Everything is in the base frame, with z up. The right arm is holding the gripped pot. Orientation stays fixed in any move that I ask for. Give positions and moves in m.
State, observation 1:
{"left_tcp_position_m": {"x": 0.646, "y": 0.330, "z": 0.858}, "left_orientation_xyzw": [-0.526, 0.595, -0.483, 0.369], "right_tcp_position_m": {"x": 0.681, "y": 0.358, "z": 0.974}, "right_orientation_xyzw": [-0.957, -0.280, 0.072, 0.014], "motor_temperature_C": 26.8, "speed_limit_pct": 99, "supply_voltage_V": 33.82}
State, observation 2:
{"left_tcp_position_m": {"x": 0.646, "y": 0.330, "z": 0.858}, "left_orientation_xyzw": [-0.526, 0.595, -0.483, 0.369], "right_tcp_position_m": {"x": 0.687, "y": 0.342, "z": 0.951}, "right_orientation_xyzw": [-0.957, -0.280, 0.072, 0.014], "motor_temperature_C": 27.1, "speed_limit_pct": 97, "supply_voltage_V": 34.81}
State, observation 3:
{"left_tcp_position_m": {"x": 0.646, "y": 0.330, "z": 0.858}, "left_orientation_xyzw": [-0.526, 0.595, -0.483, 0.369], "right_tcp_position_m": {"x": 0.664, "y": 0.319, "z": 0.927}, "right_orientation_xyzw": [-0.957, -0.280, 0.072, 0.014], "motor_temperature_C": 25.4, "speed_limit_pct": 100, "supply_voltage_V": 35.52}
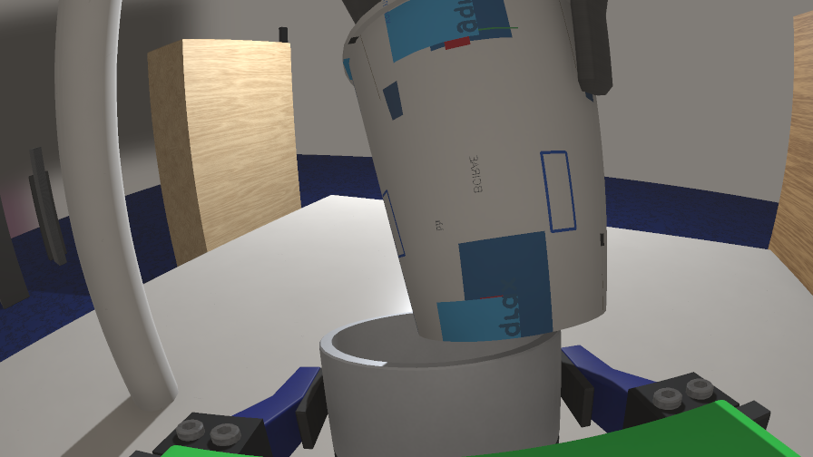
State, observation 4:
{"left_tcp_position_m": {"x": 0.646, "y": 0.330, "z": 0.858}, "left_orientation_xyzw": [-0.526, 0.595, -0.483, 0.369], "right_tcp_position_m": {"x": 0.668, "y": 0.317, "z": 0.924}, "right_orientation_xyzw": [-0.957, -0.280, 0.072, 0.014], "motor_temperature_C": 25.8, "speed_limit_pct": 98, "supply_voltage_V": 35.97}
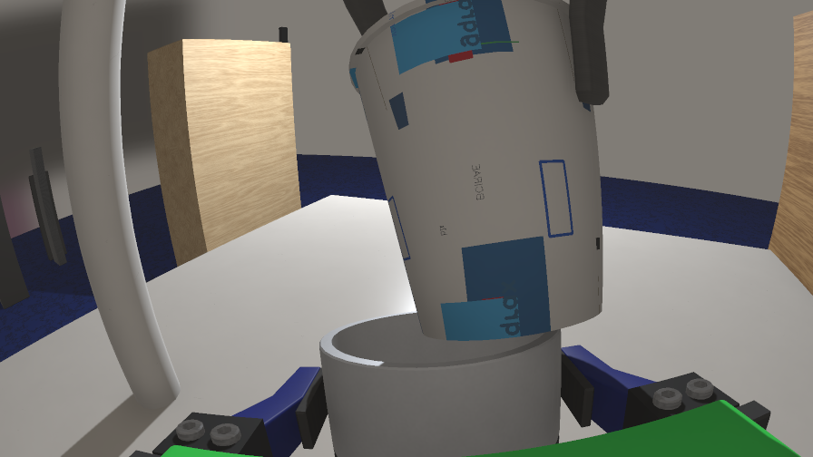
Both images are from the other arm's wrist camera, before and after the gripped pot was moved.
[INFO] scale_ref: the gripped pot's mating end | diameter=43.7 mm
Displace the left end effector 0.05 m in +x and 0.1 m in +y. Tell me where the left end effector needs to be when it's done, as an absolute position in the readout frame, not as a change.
{"x": 0.696, "y": 0.430, "z": 0.858}

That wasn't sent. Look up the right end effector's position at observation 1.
{"x": 0.681, "y": 0.358, "z": 0.974}

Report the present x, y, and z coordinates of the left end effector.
{"x": 0.646, "y": 0.330, "z": 0.858}

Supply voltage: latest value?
35.97 V
